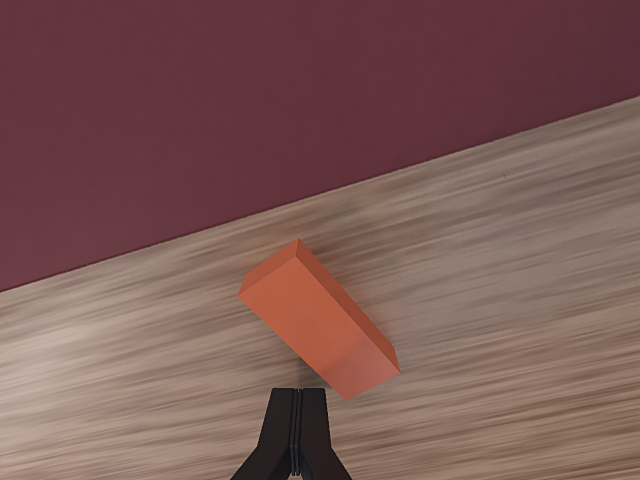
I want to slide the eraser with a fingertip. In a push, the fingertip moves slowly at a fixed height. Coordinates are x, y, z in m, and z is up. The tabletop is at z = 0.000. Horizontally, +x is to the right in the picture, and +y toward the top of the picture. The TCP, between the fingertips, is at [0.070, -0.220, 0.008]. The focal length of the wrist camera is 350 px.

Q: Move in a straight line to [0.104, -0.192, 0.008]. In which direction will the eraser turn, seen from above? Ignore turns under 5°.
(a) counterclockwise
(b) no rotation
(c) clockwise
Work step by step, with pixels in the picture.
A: The push goes from [299, 402] to [390, 349].
In the picture, it goes mostly right.
The center of mass is at [323, 324].
The push's line passes below the center of mass.
Pushing right, below the center of mass, turns it counterclockwise.
Answer: a

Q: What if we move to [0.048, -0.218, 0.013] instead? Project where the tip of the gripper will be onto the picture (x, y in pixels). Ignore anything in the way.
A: [239, 410]

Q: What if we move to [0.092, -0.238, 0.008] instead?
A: [352, 432]
